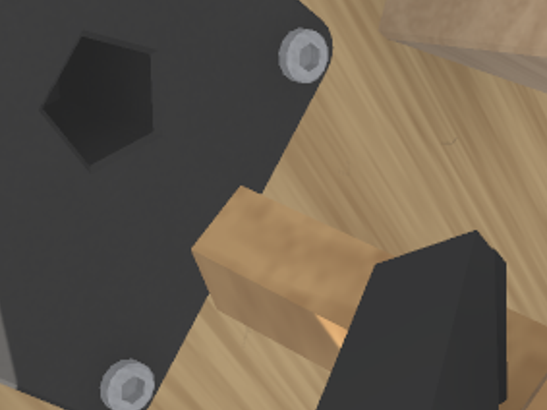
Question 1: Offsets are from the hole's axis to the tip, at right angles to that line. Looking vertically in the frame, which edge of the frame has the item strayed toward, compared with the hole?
The bottom edge
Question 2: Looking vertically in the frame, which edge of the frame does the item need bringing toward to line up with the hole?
The top edge
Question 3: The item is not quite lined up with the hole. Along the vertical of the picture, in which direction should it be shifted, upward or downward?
Upward
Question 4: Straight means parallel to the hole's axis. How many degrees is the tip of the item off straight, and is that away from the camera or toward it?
4.4°, toward the camera
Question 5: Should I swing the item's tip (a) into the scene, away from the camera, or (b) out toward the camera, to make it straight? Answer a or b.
a
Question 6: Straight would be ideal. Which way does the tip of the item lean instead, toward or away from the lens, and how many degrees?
Toward the lens, 4.4°
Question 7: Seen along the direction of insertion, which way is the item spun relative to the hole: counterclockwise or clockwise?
It's spun clockwise.
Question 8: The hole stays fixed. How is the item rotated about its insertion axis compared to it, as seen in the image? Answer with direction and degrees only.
clockwise 11.1 degrees
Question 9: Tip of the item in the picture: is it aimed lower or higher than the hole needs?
higher
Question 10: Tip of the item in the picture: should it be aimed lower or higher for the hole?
lower
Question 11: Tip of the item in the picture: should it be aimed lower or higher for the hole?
lower
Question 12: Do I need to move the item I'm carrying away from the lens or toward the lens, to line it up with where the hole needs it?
I need to move it toward the lens.
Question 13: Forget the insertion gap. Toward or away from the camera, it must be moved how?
Toward the camera
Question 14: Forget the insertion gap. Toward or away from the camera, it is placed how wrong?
Too far away from the camera
